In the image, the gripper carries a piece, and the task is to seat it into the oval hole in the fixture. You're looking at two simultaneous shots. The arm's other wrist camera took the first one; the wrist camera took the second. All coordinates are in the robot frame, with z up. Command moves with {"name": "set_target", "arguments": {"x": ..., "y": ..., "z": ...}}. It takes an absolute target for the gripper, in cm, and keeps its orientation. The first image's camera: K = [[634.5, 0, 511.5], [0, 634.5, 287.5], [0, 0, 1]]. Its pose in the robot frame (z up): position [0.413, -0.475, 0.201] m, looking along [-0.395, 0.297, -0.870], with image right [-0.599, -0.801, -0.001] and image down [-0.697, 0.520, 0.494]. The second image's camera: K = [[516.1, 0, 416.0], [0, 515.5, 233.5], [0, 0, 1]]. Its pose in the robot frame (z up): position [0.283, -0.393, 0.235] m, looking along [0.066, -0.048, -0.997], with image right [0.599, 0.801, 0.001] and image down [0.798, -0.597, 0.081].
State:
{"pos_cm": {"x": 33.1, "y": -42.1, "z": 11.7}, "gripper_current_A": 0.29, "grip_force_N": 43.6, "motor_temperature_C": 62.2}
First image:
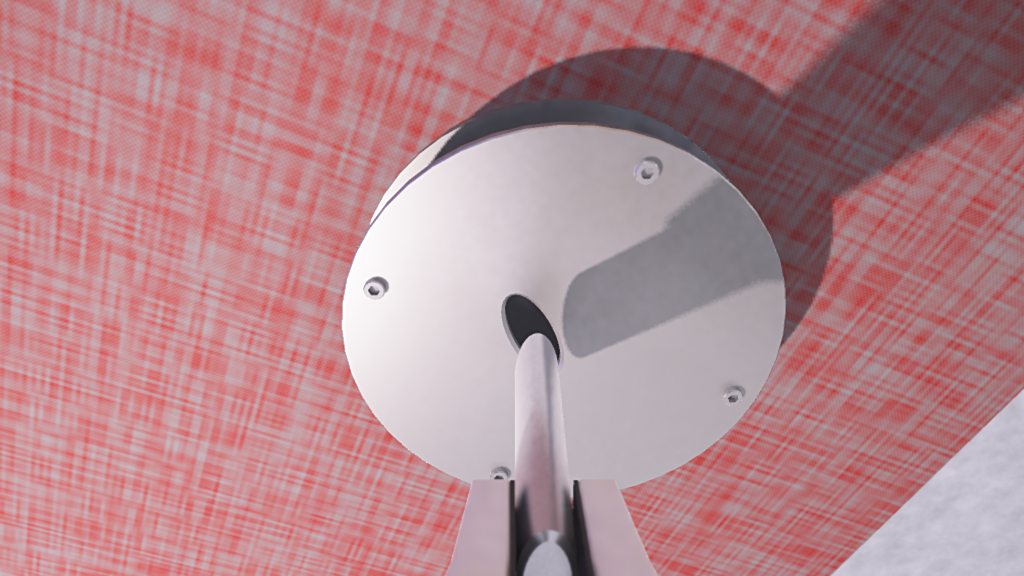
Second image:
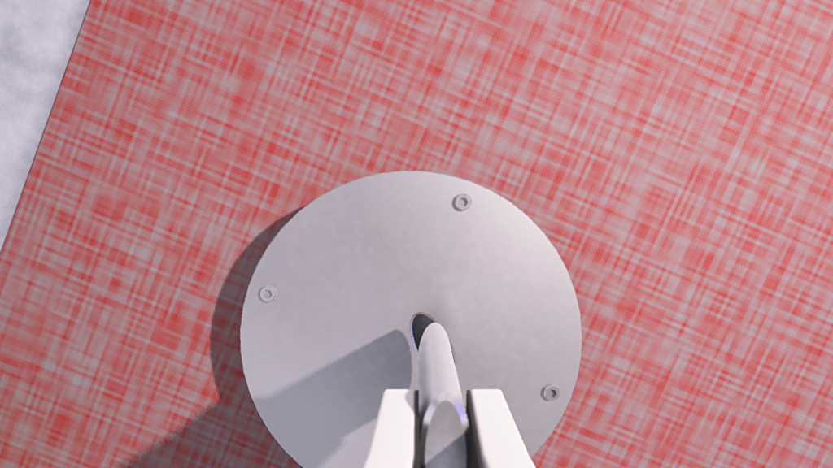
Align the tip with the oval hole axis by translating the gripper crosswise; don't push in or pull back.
{"name": "set_target", "arguments": {"x": 33.2, "y": -42.1, "z": 11.7}}

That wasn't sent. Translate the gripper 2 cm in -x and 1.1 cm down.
{"name": "set_target", "arguments": {"x": 31.1, "y": -42.1, "z": 10.6}}
